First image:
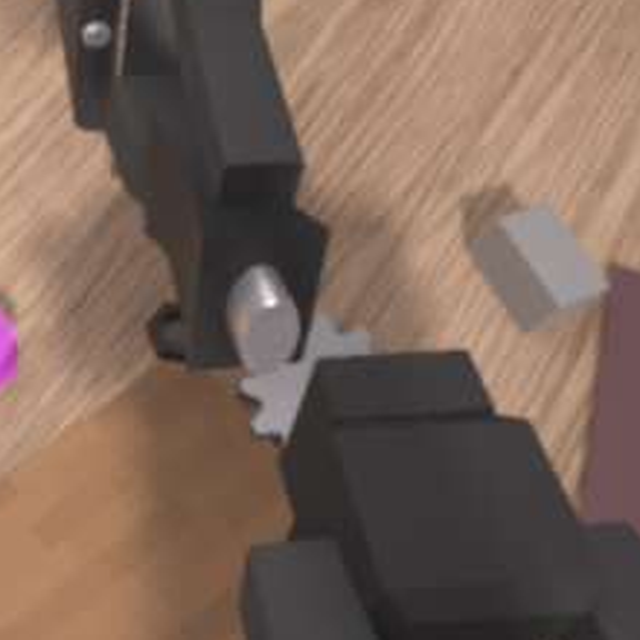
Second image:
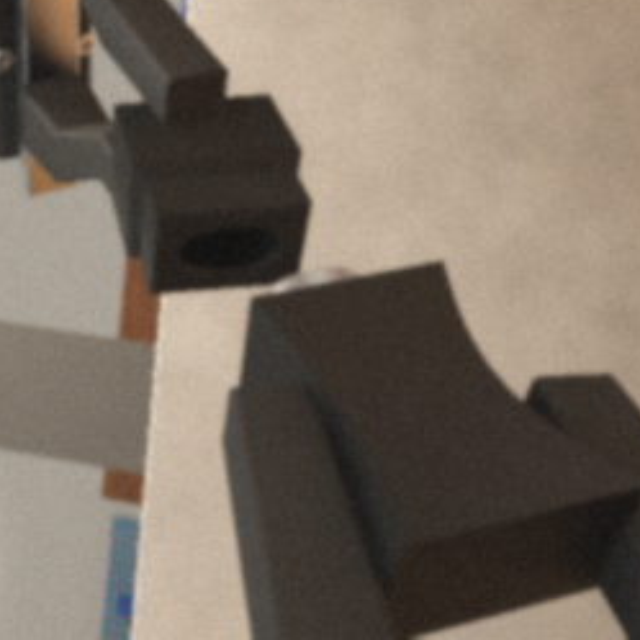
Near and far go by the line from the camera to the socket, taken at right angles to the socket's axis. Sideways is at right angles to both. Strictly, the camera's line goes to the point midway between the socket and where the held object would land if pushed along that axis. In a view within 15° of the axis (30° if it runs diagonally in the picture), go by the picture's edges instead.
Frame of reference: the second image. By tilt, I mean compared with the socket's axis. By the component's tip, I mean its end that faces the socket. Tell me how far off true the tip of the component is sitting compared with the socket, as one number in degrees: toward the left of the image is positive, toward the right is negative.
8°
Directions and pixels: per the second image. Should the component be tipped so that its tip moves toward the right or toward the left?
Its tip should move toward the right.
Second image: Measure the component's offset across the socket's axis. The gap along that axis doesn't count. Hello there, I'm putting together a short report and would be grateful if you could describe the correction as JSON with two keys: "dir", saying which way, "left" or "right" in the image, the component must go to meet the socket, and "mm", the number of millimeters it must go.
{"dir": "left", "mm": 7.1}
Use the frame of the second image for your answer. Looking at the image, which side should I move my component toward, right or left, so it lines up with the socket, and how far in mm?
Left, 7.1 mm
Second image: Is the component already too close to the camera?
Yes
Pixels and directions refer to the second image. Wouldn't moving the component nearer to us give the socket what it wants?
No
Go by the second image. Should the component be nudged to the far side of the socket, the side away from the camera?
Yes
